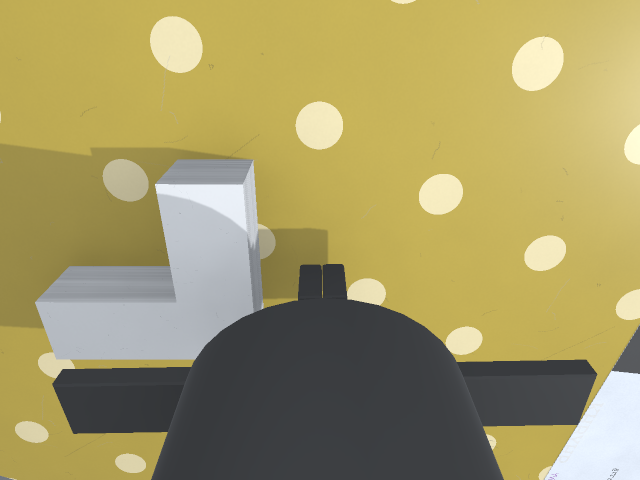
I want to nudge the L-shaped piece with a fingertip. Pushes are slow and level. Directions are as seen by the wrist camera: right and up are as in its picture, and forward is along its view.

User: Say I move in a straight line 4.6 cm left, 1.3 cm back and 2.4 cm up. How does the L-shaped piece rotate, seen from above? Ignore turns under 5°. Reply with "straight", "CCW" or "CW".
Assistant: CCW

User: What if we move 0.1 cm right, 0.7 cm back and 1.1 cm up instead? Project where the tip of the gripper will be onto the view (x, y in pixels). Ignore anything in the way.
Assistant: (326, 265)
